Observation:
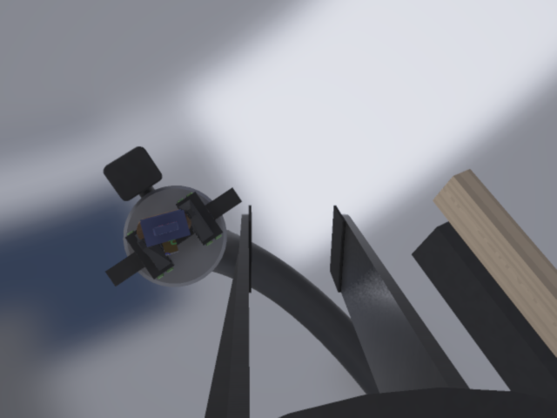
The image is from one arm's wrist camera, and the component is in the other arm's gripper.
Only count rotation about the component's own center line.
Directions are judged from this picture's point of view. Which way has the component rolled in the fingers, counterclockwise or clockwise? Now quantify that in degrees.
clockwise, 18°
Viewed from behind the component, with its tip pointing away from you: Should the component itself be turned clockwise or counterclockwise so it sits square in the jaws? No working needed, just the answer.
clockwise
